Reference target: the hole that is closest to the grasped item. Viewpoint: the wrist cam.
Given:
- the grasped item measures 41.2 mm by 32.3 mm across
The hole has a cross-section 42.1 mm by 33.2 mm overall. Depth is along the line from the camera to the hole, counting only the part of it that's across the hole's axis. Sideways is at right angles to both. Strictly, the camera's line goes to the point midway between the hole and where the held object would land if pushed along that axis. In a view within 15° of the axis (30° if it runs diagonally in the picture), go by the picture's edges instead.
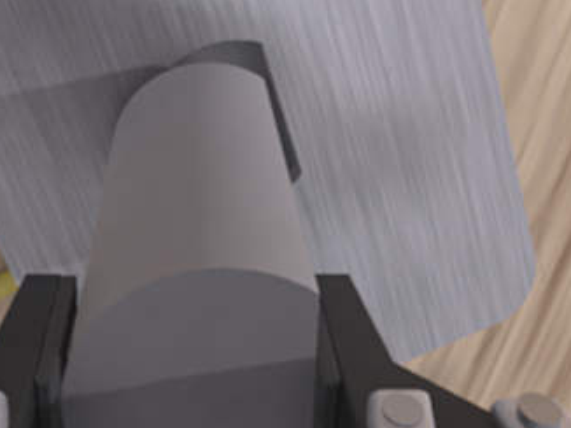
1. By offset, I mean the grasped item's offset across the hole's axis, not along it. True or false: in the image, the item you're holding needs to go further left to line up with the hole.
False

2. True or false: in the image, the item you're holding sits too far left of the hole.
True

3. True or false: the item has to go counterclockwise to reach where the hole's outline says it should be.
True.

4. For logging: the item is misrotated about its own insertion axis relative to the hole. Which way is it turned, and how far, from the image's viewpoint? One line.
clockwise 18.0 degrees

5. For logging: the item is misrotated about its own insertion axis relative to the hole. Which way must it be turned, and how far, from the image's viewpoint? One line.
counterclockwise 18.0 degrees

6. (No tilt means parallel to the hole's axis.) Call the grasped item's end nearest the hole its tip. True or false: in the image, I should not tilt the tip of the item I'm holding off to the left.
False

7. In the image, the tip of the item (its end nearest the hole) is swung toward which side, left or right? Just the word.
right

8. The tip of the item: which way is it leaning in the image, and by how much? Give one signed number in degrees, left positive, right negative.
-9.0°
